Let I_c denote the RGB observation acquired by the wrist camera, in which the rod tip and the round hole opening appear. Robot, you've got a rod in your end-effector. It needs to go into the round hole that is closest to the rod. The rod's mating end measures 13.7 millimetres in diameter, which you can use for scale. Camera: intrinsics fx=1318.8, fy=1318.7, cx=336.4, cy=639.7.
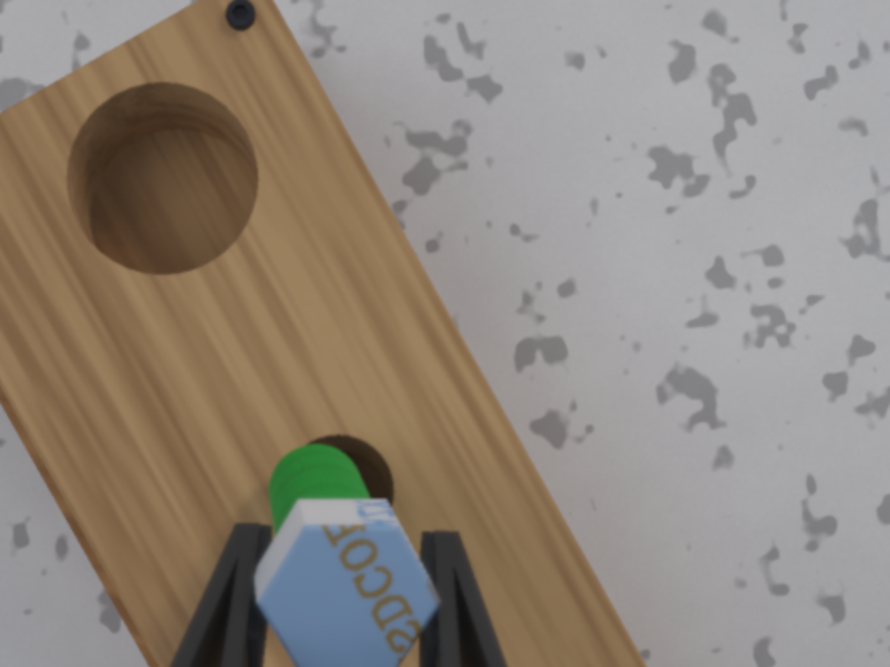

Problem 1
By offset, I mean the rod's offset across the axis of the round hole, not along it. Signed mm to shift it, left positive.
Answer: -3.3 mm
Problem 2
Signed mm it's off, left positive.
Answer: 3.3 mm
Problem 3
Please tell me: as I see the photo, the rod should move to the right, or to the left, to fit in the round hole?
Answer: To the right
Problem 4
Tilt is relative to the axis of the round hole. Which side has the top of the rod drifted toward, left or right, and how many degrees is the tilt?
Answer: Right, 5°
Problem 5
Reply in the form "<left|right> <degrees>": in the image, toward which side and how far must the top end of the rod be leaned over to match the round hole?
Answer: left 5
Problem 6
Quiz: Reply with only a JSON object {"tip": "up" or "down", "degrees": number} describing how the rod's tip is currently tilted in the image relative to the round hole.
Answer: {"tip": "up", "degrees": 19}
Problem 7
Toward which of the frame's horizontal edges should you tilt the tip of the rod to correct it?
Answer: Toward the bottom edge
